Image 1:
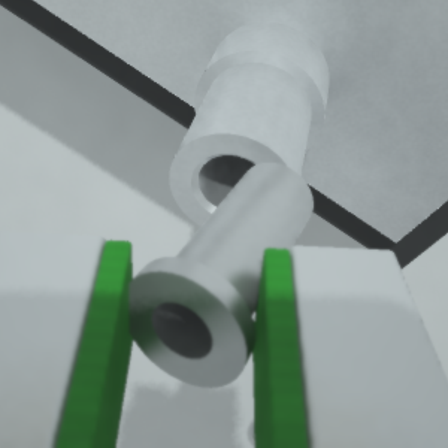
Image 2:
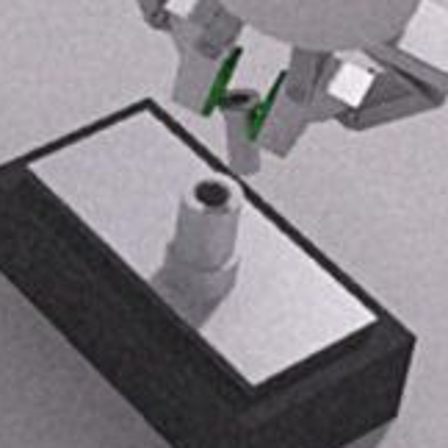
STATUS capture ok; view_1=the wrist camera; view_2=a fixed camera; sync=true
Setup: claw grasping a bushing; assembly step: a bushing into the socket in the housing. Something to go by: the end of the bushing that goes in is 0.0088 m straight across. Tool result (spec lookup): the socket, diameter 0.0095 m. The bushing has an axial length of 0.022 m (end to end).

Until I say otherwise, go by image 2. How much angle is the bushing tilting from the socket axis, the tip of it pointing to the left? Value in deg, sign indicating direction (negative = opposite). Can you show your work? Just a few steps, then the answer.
Tip at (245, 167)
20 mm back along its center line: (239, 105)
If it were straight, that would be at (254, 112)
The difference has a component of 15.5 px to the left
At about 3.75 px/mm, that's 15.5 / 3.75 = 4.1 mm
Its back end leans asin(4.1 / 20) = 12° that way, so its tip points to the right
Answer: -12
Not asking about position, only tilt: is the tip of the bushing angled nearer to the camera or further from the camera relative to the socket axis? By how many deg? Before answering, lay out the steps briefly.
If it were straight, the bushing would be seen about 48° from end-on
It's seen about 56° from end-on
Its back end leans 56 - 48 = 8° further from the camera, so its tip points nearer to the camera
Answer: 8 deg nearer
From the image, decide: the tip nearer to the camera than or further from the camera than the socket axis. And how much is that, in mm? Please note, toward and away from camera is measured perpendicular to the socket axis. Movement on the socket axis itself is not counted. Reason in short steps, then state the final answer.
Image 2: tip at (245, 167), socket at (212, 193)
Image 1: tip at (276, 196), socket at (231, 188)
Let g be the gap along the axis, d the offset away from image 2's camera, and s the offset to the right in image 2
s ≈ 7.8 mm
In image 2 it looks 8.4 mm out along the axis: 0.73 g + 0.68 d - 0.01 s = 8.4
In image 1 it looks -0.8 mm out along the axis: 0.64 g - 0.69 d - 0.33 s = -0.8
Solving: g = 7.5 mm, d = 4.4 mm
Answer: 4.4 mm further
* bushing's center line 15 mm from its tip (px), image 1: (218, 278)
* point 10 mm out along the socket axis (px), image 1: (214, 241)
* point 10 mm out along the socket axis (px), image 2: (216, 166)
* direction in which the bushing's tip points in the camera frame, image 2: [0.15, 0.83, 0.54]
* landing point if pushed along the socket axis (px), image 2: (241, 187)
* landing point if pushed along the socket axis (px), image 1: (285, 159)
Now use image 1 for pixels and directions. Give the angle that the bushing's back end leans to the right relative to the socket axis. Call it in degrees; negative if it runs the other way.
-14
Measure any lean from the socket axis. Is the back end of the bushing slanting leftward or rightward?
It slants leftward.
